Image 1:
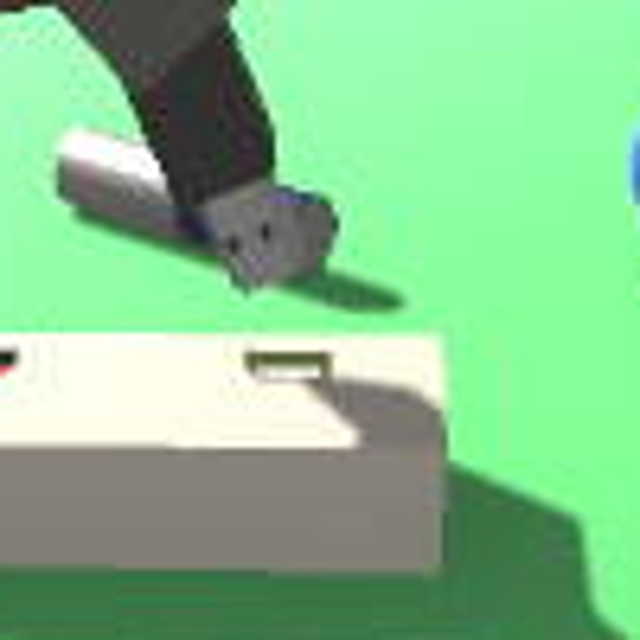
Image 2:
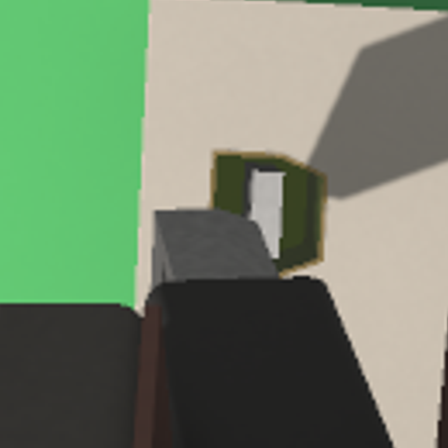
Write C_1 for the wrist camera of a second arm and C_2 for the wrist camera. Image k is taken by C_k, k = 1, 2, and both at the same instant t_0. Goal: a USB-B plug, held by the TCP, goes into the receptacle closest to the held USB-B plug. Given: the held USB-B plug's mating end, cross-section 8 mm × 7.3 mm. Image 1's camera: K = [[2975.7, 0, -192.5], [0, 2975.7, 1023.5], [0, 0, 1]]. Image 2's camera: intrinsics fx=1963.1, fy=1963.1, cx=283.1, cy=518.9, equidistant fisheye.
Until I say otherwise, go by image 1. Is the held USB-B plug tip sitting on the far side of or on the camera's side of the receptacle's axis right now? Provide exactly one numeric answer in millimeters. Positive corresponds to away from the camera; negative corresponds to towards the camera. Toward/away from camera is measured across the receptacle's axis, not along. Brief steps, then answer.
Leading end at [269, 270], receptacle at [288, 365]
Gap along the axis ≈ 8.5 mm
Pushed straight in, it lands at [266, 348]
Its miss has a component of 16.3 px away from the camera
Scale that way ≈ 3.26 px/mm
Offset = 16.3 / 3.26 = 5.0 mm
Answer: +5.0

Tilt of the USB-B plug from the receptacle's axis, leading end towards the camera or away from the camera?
Away

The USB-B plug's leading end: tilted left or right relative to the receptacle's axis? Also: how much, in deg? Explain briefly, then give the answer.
Leading end at [269, 270]
20 mm back along its center line: [197, 101]
If it were straight, that would be at [275, 76]
The difference has a component of 77.8 px left
At about 10.0 px/mm, that's 77.8 / 10.0 = 7.8 mm
Its rear end leans asin(7.8 / 20) = 23° that way, so its leading end points right
Answer: Right, 23°

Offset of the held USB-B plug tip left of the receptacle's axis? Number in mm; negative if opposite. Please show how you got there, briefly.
Leading end at [269, 270], receptacle at [288, 365]
Gap along the axis ≈ 8.5 mm
Pushed straight in, it lands at [266, 348]
Its miss has a component of 22.5 px left
Scale that way ≈ 9.6 px/mm
Offset = 22.5 / 9.6 = 2.3 mm
Answer: +2.3
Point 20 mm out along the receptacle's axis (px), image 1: [295, 174]
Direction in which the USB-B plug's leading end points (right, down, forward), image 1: [0.45, 0.72, 0.54]
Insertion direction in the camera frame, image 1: [0.05, 0.85, 0.53]
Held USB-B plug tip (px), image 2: [203, 257]
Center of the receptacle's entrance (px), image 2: [267, 215]
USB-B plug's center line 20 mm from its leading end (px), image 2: [254, 417]
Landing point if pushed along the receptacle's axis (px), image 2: [198, 245]

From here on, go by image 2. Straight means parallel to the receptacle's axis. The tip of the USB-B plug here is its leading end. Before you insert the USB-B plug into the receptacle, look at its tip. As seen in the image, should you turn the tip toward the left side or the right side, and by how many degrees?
The right side, 7 degrees
